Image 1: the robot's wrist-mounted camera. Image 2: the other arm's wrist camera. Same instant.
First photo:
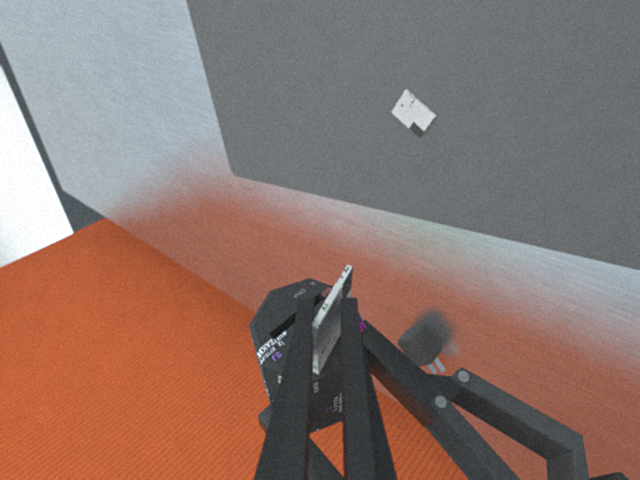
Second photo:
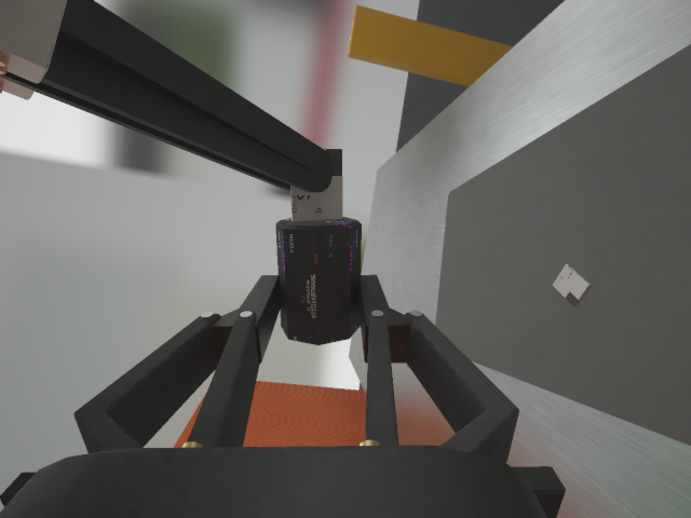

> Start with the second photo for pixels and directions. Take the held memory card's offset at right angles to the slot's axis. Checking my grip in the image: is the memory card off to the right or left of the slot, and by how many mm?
Left, 1 mm
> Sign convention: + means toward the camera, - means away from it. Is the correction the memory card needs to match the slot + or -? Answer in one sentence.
The correction is -.
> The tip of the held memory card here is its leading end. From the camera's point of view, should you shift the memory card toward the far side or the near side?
The far side
